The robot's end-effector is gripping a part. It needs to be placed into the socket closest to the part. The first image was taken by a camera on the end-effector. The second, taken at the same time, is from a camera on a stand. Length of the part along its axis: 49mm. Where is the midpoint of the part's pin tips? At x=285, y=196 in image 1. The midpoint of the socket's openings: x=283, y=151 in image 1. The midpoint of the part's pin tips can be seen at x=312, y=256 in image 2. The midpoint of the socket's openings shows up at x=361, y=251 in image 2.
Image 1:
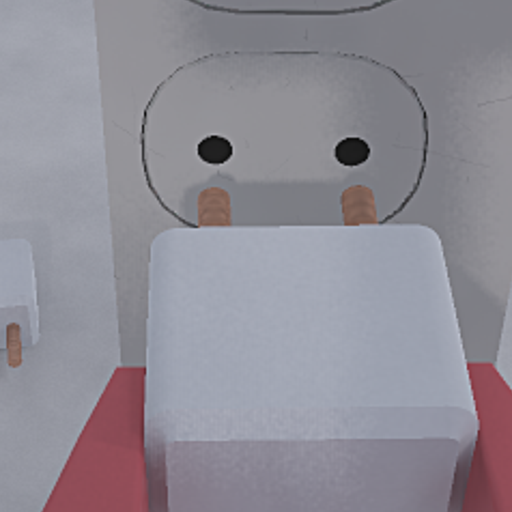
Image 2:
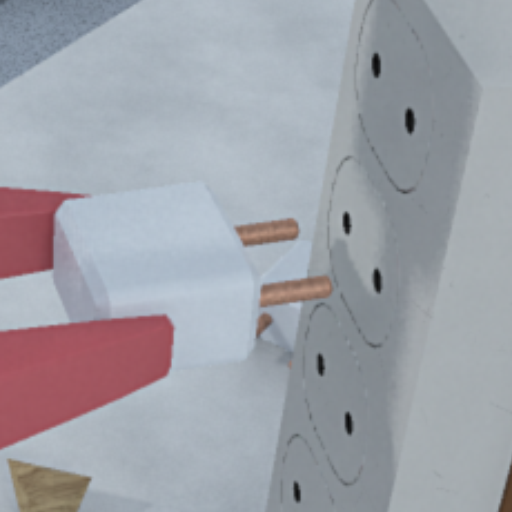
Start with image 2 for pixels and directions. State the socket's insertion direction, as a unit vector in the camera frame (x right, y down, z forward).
[0.98, -0.09, 0.16]
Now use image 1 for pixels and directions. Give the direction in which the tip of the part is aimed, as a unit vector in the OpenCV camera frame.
[0.00, -0.68, 0.73]
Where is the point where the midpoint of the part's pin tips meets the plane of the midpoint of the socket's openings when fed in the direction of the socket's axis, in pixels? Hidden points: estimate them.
x=284, y=151
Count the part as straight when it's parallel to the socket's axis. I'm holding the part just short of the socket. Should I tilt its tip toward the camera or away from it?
Away from the camera.
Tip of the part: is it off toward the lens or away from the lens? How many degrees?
Toward the lens, 2°
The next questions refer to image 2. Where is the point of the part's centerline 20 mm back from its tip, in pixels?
x=215, y=270
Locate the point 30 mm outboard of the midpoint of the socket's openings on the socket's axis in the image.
x=215, y=263
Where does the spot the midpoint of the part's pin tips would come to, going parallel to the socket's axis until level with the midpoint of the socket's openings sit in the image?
x=362, y=252
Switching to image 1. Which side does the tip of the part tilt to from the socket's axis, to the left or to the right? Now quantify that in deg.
2° left
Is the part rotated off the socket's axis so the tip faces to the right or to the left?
Left
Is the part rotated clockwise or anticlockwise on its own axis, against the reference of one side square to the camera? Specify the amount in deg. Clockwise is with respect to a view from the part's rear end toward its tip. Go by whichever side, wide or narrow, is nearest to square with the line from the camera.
5° clockwise
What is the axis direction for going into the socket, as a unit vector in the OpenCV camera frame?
[0.05, -0.65, 0.76]
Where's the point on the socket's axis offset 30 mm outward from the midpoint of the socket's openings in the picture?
x=284, y=294
